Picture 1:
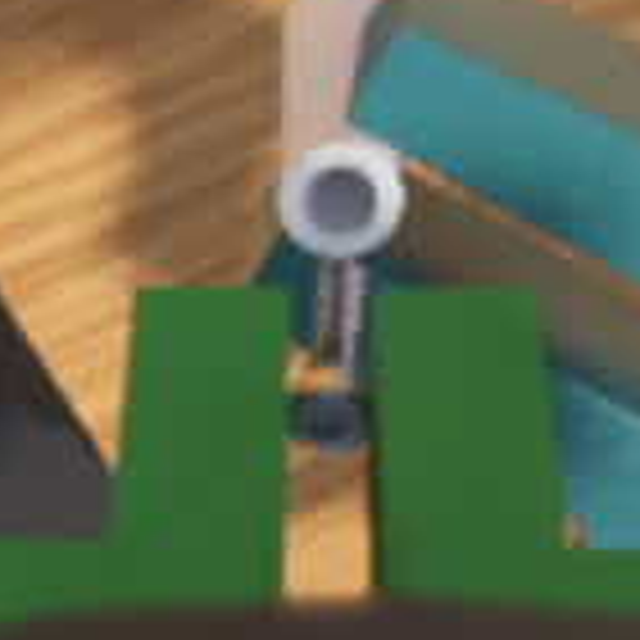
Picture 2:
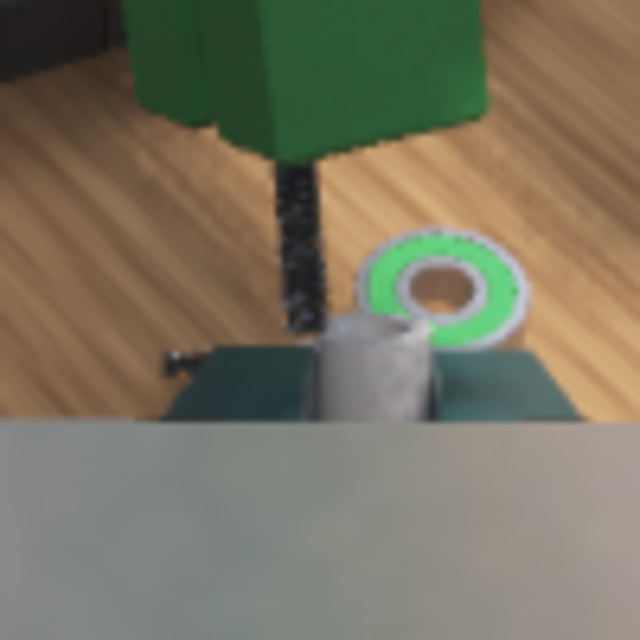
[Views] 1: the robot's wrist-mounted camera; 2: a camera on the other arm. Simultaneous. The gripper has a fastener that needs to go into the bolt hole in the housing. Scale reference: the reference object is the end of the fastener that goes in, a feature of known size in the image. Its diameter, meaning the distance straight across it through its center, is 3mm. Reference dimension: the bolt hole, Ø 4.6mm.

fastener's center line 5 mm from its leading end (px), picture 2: [301, 250]
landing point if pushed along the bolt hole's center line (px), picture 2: [308, 338]
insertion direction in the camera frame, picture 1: [0.05, -0.58, 0.82]
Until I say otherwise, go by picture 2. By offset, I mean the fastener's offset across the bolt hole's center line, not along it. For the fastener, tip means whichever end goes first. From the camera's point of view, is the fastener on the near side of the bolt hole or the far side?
The near side.
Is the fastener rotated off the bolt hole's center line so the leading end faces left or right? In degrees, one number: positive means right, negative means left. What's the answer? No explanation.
4.5
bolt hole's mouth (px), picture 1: [340, 201]
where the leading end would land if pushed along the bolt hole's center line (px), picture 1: [340, 271]
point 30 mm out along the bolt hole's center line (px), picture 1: [349, 471]
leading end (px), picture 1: [340, 275]
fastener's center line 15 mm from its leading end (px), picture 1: [328, 414]
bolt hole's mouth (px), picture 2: [373, 328]
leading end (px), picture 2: [308, 329]
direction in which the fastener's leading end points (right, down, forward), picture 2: [0.07, 0.96, 0.28]
